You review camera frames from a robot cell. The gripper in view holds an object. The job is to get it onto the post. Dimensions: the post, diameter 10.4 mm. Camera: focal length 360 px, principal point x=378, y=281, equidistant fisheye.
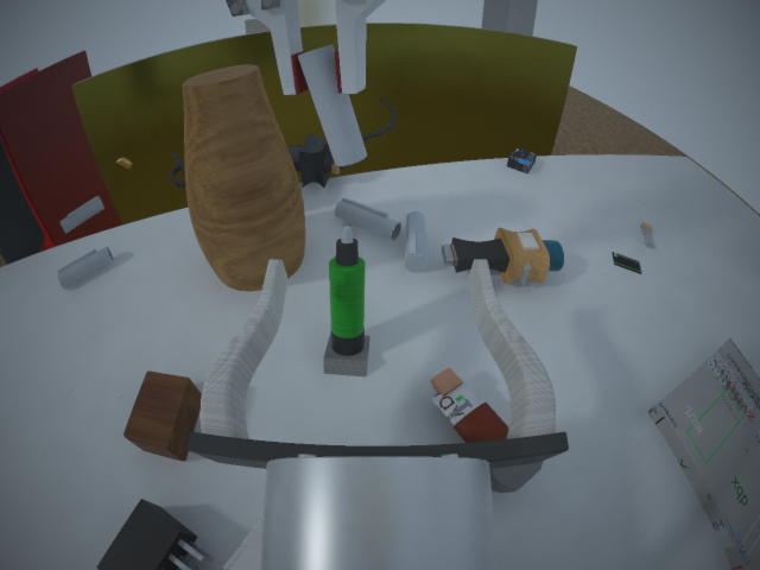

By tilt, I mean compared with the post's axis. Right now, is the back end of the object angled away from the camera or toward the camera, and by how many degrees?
Toward the camera, 10 degrees

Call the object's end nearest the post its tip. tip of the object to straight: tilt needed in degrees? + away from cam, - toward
-10°

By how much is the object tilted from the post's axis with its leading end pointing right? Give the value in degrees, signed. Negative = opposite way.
18

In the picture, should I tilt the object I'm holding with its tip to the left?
Yes

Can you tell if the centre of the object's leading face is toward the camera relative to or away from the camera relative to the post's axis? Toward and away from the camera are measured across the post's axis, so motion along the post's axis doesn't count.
away
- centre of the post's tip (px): x=347, y=227
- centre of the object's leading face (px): x=351, y=159
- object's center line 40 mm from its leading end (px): x=321, y=68
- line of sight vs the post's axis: 71 degrees
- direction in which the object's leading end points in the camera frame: [0.26, 0.76, 0.60]
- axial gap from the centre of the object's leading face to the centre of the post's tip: 28.4 mm
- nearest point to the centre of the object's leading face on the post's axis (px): x=347, y=161
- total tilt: 20 degrees
